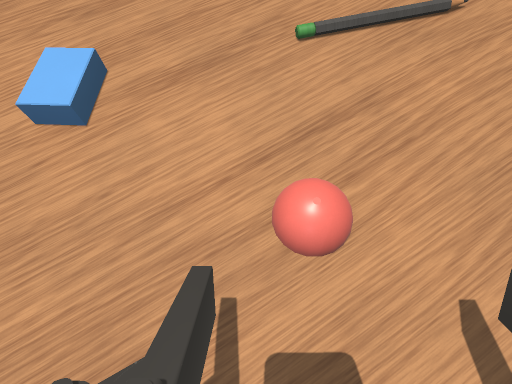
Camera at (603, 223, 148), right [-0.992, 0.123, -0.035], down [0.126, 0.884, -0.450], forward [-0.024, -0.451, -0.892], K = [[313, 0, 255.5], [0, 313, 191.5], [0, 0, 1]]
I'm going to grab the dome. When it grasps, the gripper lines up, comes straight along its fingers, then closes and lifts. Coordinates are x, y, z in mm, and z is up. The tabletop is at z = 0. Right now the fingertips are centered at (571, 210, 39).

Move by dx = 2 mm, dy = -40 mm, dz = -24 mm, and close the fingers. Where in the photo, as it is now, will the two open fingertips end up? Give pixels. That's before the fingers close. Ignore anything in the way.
(212, 211) and (421, 211)

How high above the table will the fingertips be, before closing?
15 mm

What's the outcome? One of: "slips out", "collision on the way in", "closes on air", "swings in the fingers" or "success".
slips out

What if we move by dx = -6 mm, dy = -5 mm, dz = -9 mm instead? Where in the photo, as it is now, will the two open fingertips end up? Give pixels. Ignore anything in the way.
(234, 278) and (497, 280)

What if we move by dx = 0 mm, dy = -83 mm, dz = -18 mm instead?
(209, 128) and (399, 126)

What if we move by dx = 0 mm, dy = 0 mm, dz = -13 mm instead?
(219, 297) and (480, 299)
